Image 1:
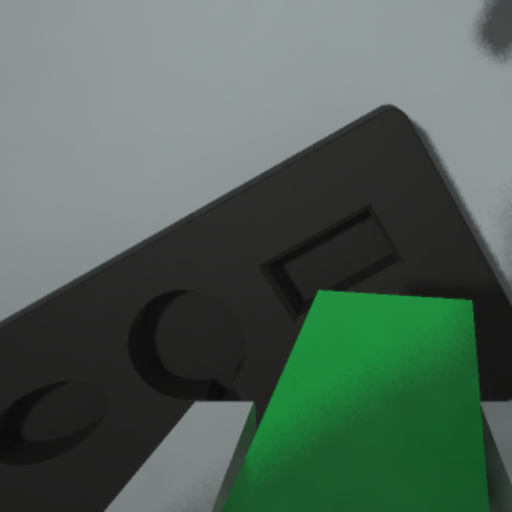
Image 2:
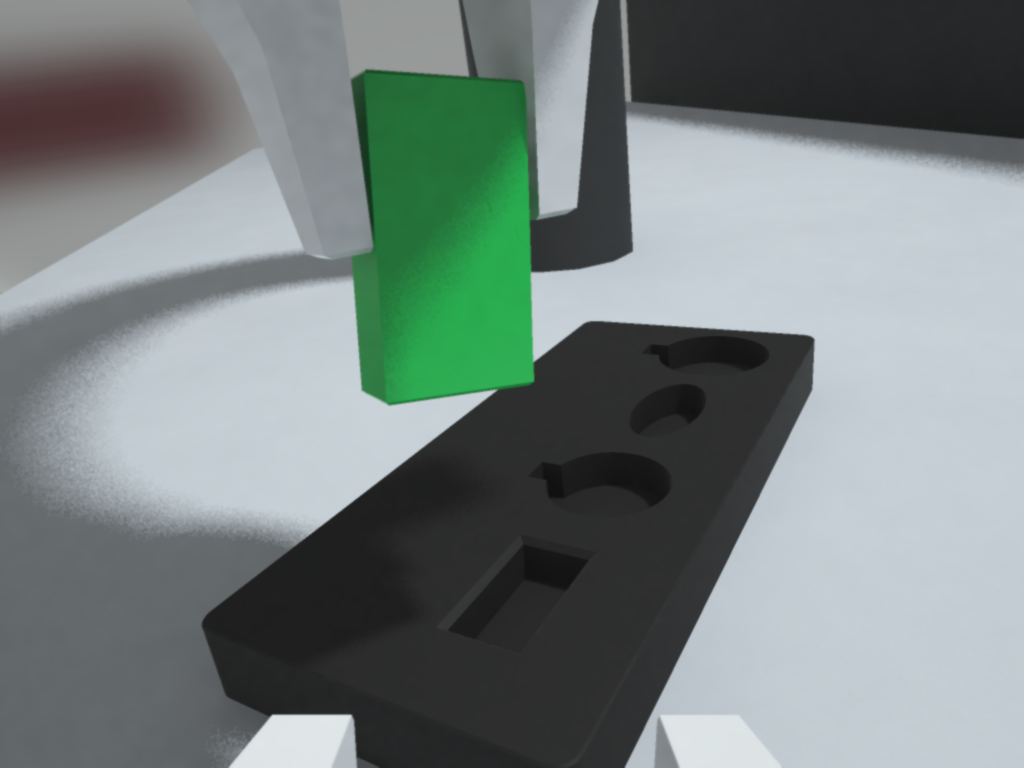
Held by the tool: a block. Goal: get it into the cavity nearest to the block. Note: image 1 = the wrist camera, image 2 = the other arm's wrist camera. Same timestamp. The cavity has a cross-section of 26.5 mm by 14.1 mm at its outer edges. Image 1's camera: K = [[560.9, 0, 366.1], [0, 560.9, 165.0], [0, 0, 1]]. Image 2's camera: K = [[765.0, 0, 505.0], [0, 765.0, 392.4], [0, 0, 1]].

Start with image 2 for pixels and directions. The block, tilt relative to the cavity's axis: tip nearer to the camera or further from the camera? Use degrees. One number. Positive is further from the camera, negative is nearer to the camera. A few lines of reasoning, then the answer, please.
If it were straight, the block would be seen about 68° from end-on
It's seen about 78° from end-on
Its tail end leans 78 - 68 = 10° further from the camera, so its tip points nearer to the camera
So: -10
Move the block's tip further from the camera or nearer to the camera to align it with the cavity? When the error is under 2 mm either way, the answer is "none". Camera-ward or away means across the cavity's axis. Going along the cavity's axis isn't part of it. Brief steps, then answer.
Image 2: tip at (448, 389), cavity at (520, 588)
Image 1: tip at (394, 322), cavity at (332, 265)
Let g be the gap along the axis, d the offset away from image 2's camera, and s the offset to the right in image 2
s ≈ -6.7 mm
In image 2 it looks 28.3 mm out along the axis: 0.79 g + 0.61 d + 0.02 s = 28.3
In image 1 it looks 7.6 mm out along the axis: 0.34 g + 0.89 d - 0.32 s = 7.6
Solving: g = 44.3 mm, d = -10.8 mm
So: Further
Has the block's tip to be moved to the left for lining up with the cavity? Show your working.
Tip at (448, 389), cavity at (520, 588)
Gap along the axis ≈ 43.8 mm
Pushed straight in, it lands at (487, 633)
Its miss has a component of 39.2 px to the left
Scale that way ≈ 5.88 px/mm
Offset = 39.2 / 5.88 = 6.7 mm
So: No
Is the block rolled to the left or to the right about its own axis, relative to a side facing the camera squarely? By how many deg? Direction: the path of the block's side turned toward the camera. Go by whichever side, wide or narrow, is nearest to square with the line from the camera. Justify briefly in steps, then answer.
Across its tip, its midline runs from (377, 399) to (513, 380)
Square to the camera, that would run from (373, 393) to (523, 385)
So it's rolled about 25° to the right
So: 25 degrees right
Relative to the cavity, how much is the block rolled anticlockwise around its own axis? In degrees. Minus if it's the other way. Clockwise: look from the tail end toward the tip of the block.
-29
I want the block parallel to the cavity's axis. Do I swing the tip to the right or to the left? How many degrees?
6 degrees right
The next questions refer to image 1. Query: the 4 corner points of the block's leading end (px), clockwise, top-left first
(322, 291), (468, 301), (465, 354), (324, 343)
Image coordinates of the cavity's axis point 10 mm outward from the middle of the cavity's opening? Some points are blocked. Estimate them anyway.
(331, 281)
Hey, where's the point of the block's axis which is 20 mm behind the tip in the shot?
(378, 420)
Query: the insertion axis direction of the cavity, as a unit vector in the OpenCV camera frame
[-0.03, -0.16, 0.99]
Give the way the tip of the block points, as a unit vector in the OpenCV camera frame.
[0.14, -0.29, 0.95]
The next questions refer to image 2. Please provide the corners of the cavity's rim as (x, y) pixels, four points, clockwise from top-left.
(522, 539), (588, 554), (518, 648), (445, 624)
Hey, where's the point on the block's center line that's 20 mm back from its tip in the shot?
(441, 245)
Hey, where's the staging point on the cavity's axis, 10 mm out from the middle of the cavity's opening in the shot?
(514, 540)
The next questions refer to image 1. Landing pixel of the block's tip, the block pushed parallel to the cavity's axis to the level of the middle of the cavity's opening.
(378, 237)
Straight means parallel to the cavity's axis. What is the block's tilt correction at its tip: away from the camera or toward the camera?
The tip needs 7° away from the camera.
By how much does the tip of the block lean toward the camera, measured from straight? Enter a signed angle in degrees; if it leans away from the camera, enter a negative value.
7°
